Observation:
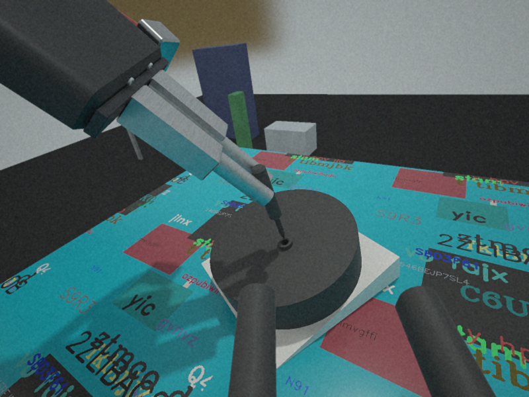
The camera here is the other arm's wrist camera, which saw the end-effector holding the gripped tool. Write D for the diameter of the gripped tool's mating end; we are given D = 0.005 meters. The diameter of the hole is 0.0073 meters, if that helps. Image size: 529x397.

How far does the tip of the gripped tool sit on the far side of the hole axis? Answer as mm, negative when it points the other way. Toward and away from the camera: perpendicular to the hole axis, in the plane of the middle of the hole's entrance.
2
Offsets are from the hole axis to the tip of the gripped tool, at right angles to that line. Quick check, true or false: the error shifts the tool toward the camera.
False
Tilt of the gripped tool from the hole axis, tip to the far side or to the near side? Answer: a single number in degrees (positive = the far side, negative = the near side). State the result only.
0
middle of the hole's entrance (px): (284, 241)
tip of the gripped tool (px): (284, 238)
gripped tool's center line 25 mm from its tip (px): (276, 219)
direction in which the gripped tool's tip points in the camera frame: [0.29, 0.75, 0.60]
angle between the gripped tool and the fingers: 29 degrees
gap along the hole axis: 1 mm
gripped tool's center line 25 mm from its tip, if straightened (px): (276, 219)
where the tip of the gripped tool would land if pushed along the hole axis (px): (284, 239)
